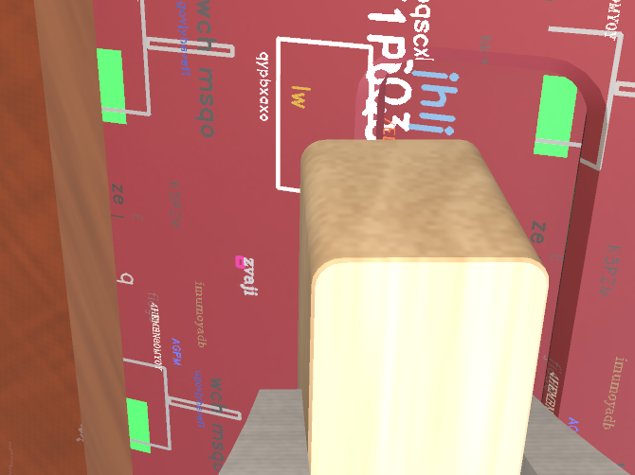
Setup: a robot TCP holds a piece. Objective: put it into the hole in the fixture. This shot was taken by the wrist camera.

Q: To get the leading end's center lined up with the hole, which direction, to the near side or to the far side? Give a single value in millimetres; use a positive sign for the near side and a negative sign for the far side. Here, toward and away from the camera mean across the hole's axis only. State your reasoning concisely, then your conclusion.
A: Leading end at (379, 349), hole at (458, 287)
Gap along the axis ≈ 14.7 mm
Pushed straight in, it lands at (406, 280)
Its miss has a component of 11.0 px to the far side
Scale that way ≈ 7.36 px/mm
Offset = 11.0 / 7.36 = 1.5 mm
Answer: 1.5

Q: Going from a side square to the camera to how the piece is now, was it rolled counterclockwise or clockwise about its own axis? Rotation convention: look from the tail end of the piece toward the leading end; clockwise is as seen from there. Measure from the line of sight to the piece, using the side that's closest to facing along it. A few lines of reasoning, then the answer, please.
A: Across its leading end, its midline runs from (297, 349) to (460, 349)
Square to the camera, that would run from (299, 363) to (459, 334)
So it's rolled about 12° clockwise
Answer: Clockwise

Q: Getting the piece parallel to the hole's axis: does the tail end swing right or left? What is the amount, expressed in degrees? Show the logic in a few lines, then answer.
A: Leading end at (379, 349)
10 mm back along its center line: (391, 411)
If it were straight, that would be at (355, 408)
The difference has a component of 35.0 px right
At about 10.89 px/mm, that's 35.0 / 10.89 = 3.2 mm
Its tail end leans asin(3.2 / 10) = 19° that way, so its leading end points left
Answer: Left, 19 degrees

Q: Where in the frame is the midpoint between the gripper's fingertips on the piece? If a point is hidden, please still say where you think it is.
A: (389, 414)

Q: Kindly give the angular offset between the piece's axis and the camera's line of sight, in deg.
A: 36 degrees

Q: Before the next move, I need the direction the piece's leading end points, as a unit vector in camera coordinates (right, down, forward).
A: [-0.01, -0.42, 0.91]

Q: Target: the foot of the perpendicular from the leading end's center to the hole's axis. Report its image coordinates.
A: (437, 358)

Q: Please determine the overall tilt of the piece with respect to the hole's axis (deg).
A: 19 degrees
